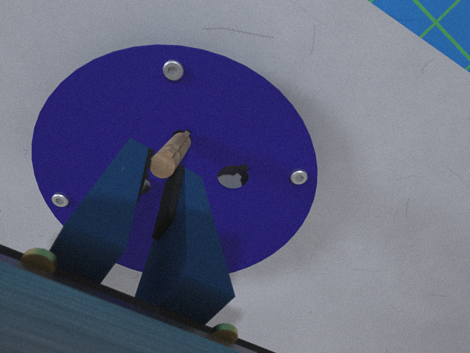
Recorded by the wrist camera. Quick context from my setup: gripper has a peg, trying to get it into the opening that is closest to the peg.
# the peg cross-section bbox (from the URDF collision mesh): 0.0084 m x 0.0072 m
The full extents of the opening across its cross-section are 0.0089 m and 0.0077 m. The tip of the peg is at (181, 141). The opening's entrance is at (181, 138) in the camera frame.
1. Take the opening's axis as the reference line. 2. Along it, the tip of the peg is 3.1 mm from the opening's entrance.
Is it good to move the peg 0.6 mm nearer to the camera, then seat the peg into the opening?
No. That move goes the wrong way. Tilt the peg's back end 5.4 degrees to the right and 19.9 degrees further from the camera, pivoting on its tip. Turn it 8.6 degrees clockwise, as seen from its back end. Move the peg 0.6 mm further from the camera. Then guide it straight in.
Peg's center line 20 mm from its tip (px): (172, 152)
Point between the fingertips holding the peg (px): (160, 166)
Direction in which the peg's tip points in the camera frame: [0.00, -0.26, 0.96]
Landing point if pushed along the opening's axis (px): (182, 137)
